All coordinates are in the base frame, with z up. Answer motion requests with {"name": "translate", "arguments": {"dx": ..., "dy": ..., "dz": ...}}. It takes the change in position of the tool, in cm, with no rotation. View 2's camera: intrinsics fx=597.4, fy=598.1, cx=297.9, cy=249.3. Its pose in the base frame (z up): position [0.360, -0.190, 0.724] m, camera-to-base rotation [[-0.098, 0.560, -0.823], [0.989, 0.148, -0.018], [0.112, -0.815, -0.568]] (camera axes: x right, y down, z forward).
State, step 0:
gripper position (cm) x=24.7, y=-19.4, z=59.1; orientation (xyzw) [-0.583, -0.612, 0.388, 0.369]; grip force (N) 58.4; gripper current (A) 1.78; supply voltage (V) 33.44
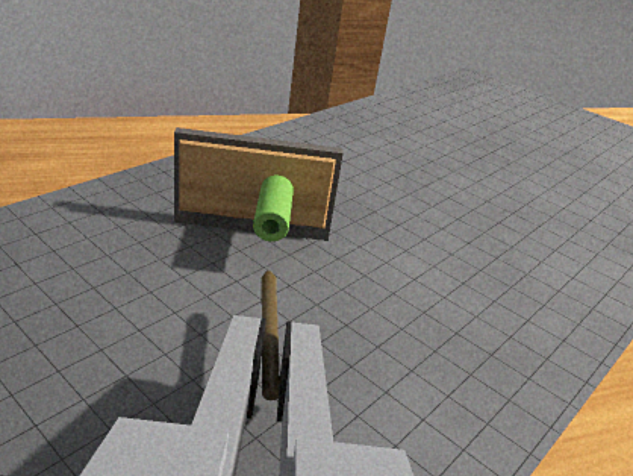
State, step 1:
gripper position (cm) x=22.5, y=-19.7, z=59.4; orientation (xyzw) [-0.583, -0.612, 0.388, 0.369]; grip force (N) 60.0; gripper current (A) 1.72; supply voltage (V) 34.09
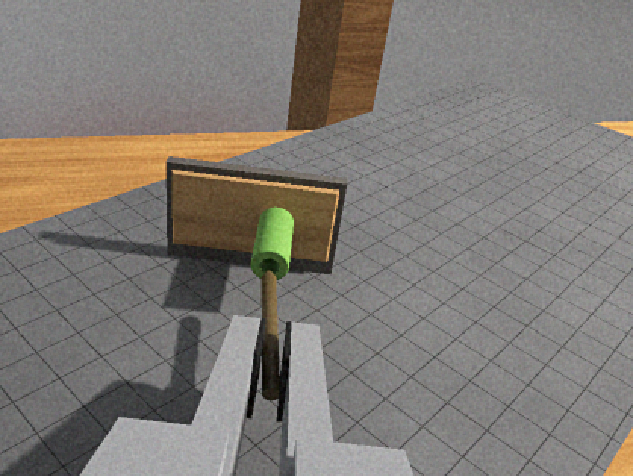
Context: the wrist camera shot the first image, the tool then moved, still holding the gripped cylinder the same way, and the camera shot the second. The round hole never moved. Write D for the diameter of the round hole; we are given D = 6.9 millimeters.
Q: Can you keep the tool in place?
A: {"name": "translate", "arguments": {"dx": 0.0, "dy": 0.0, "dz": 0.0}}

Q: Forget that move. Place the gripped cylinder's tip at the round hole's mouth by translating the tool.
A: {"name": "translate", "arguments": {"dx": -0.3, "dy": 0.0, "dz": 0.1}}

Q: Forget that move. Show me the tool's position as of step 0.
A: x=24.7, y=-19.4, z=59.1

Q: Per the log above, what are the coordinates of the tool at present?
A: x=22.5, y=-19.7, z=59.4
